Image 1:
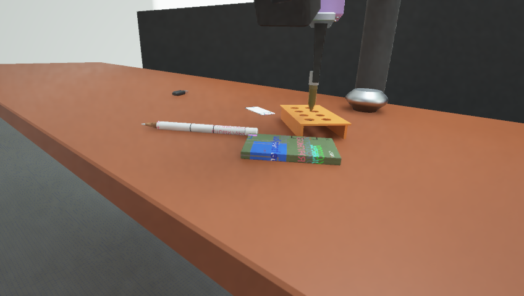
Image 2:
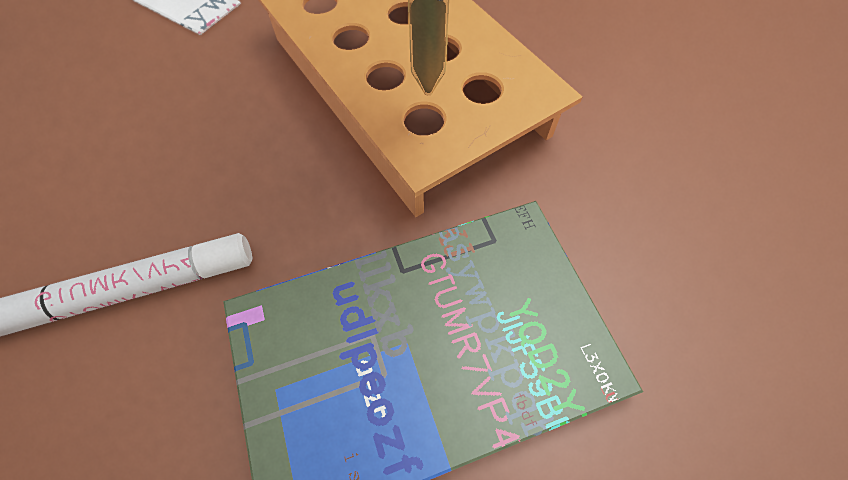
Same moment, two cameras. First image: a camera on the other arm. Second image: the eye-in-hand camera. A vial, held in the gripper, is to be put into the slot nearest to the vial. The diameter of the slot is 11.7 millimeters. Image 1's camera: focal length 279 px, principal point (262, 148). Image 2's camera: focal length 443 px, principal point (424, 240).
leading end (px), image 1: (310, 111)
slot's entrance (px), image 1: (309, 119)
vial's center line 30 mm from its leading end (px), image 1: (313, 84)
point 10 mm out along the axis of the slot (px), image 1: (309, 110)
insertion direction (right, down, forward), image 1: [-0.04, 0.94, 0.34]
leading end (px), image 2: (428, 92)
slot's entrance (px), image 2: (423, 118)
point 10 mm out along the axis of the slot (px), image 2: (423, 91)
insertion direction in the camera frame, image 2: [0.01, 0.46, 0.89]
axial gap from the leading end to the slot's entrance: 9 mm
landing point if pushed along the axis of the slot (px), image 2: (428, 117)
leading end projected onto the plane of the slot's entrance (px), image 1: (310, 119)
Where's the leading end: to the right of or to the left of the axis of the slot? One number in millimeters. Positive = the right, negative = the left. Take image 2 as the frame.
1
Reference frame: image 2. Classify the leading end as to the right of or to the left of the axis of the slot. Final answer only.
right
